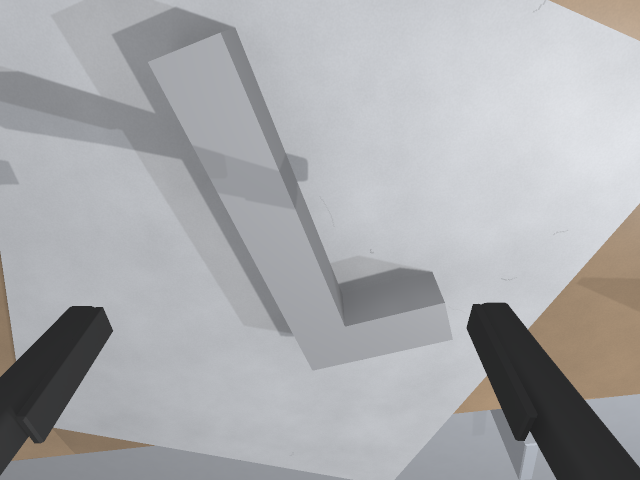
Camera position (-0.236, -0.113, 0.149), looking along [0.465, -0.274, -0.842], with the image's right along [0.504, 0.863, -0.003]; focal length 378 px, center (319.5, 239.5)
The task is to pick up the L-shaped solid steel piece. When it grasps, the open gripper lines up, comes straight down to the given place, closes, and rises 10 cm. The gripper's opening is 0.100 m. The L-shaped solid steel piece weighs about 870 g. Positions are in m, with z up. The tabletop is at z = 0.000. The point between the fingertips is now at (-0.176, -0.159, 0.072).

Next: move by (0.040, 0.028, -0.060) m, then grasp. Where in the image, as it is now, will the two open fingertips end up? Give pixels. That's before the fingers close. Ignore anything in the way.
(287, 255) and (515, 252)

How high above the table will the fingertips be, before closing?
0.013 m

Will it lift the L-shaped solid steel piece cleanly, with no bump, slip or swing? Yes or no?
No

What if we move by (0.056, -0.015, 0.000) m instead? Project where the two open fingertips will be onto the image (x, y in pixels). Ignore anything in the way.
(197, 431) and (478, 430)

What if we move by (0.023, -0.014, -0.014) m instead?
(151, 345) and (438, 343)
